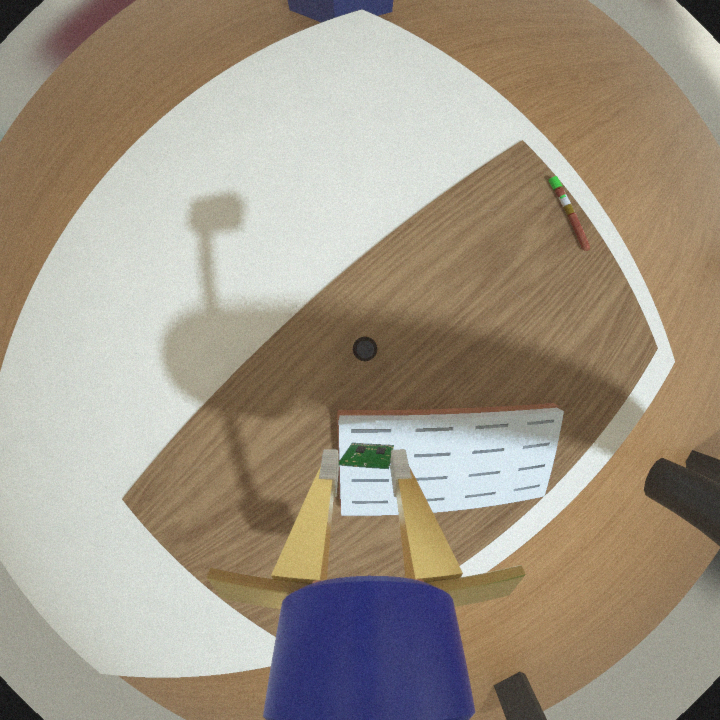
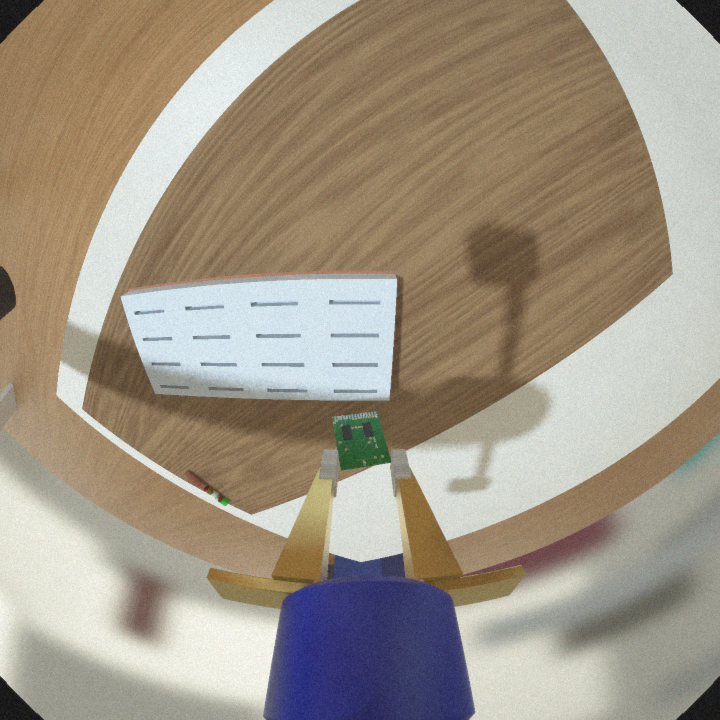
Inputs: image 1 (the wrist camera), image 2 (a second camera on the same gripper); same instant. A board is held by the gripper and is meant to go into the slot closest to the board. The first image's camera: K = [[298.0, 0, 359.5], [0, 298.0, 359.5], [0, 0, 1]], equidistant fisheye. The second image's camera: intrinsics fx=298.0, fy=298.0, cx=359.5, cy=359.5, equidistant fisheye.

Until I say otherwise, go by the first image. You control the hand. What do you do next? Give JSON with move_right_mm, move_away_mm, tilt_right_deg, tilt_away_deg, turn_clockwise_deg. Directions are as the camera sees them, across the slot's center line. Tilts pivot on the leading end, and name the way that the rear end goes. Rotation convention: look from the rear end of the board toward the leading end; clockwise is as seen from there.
{"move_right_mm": -0.2, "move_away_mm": -0.3, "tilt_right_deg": 10, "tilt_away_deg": 7, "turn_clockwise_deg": 0}
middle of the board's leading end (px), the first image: (372, 444)
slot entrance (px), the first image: (371, 430)
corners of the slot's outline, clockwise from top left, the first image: (351, 429), (391, 428), (391, 432), (351, 432)
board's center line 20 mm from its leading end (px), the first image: (368, 453)
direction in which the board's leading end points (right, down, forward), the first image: [0.18, -0.04, 0.98]
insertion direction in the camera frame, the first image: [0.00, -0.15, 0.99]
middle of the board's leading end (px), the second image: (354, 414)
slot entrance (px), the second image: (355, 391)
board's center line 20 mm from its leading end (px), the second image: (359, 437)
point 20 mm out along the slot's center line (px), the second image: (355, 408)
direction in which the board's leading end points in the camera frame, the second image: [-0.18, -0.61, 0.77]
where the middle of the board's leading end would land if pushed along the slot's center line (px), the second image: (355, 391)
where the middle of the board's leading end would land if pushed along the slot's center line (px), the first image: (371, 431)

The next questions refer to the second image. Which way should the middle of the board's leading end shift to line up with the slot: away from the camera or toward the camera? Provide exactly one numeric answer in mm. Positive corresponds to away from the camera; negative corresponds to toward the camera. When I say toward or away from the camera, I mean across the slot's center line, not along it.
0.3

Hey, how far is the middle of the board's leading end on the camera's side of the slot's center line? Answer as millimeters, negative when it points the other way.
0.3
